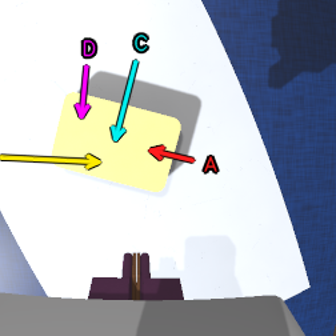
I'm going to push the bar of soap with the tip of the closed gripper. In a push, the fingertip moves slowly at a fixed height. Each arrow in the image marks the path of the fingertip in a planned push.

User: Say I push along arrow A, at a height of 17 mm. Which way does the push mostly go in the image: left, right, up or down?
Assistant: left

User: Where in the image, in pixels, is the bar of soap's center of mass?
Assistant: (115, 140)

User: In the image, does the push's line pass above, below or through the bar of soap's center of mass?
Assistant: Through it

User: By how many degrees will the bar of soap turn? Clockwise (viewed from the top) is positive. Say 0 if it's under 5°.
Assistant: 0
